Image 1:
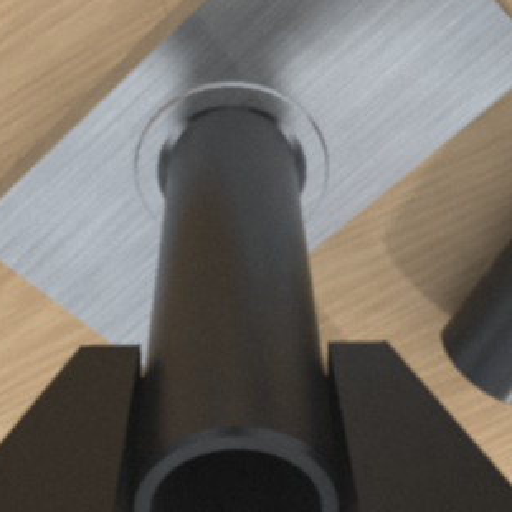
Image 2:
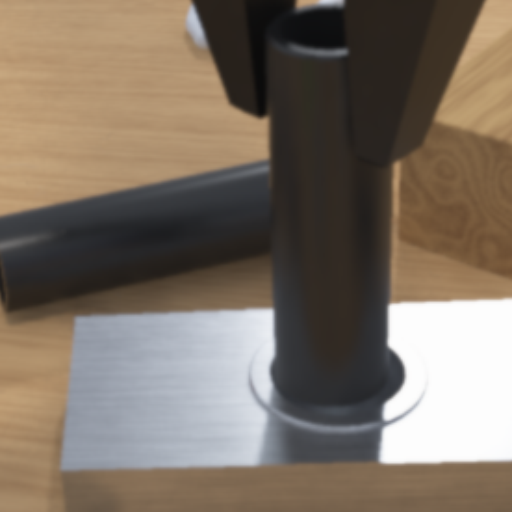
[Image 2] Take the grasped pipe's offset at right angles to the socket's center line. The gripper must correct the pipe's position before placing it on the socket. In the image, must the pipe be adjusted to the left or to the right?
To the right
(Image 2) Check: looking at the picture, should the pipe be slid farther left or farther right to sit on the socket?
Farther right
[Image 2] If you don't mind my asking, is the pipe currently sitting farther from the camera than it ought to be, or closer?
closer
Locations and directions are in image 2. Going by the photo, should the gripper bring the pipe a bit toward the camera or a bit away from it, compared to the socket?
A bit away from the camera, 1.3 mm.
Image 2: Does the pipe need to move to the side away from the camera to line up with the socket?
Yes
